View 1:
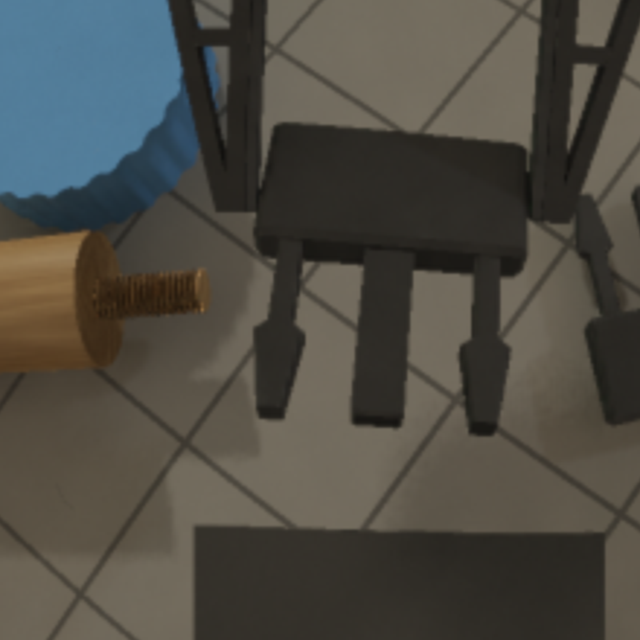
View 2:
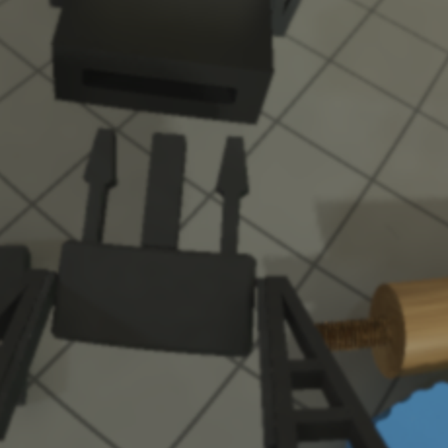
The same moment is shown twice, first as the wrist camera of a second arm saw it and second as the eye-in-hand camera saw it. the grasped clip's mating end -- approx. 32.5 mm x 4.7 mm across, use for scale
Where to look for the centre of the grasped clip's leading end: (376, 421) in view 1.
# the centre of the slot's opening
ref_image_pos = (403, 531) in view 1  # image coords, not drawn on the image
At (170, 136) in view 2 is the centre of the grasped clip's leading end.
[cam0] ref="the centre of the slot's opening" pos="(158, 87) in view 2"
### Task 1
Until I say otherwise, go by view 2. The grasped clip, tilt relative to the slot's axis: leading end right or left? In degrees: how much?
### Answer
0.4° right
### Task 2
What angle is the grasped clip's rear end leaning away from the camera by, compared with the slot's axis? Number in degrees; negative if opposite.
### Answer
15.2
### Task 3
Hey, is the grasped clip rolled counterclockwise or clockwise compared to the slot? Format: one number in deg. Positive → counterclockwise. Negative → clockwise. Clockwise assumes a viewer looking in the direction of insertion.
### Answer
9.9
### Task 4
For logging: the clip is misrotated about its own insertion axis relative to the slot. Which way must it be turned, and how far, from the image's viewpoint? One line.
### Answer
clockwise 9.9 degrees
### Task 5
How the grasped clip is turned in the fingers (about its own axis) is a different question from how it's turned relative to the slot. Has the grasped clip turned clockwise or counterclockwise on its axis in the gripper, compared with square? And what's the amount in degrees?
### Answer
0.6° counterclockwise
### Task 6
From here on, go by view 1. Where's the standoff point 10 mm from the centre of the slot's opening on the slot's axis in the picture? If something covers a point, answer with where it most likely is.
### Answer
(405, 448)
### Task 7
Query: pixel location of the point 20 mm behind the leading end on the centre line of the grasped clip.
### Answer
(387, 278)
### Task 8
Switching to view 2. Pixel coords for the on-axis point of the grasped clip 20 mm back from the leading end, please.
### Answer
(160, 234)
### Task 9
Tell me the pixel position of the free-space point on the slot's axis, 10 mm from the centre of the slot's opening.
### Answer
(154, 124)
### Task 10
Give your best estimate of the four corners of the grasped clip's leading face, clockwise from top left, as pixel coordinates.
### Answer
(97, 127), (243, 136), (243, 144), (101, 135)
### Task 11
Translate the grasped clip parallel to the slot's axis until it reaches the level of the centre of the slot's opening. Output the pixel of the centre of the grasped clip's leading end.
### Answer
(175, 86)
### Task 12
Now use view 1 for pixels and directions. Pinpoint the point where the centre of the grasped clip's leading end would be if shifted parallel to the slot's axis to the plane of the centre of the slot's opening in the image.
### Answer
(374, 530)
